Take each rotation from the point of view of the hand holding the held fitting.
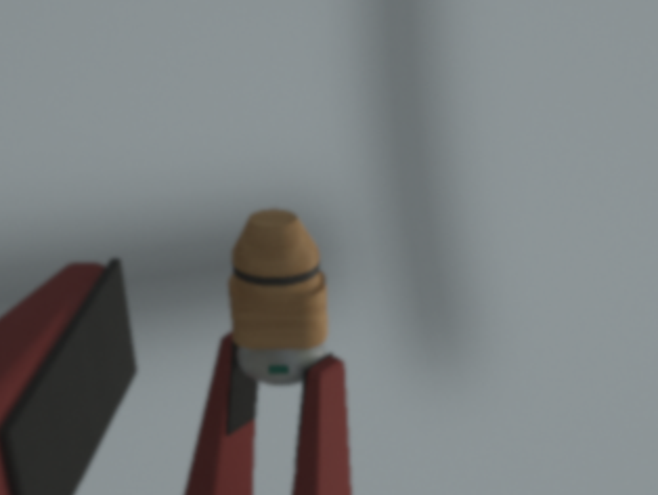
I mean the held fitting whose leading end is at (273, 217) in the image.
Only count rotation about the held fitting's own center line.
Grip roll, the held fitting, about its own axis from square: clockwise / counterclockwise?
Clockwise
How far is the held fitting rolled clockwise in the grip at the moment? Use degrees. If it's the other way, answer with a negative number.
31.0
